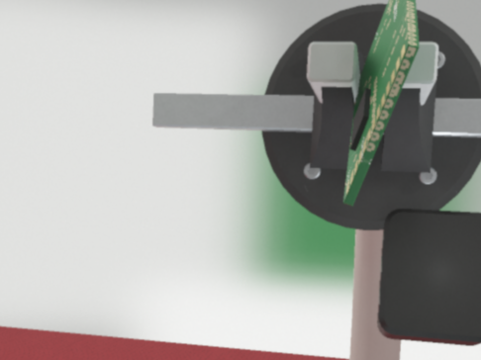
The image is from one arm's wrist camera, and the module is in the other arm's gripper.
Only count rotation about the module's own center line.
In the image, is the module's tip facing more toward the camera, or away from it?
Toward
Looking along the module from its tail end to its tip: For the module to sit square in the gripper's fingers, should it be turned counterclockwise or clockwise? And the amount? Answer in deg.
Clockwise, 17.2°
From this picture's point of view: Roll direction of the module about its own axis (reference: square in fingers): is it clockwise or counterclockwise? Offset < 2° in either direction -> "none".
Clockwise
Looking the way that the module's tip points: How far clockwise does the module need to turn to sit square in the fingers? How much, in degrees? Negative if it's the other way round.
17.2
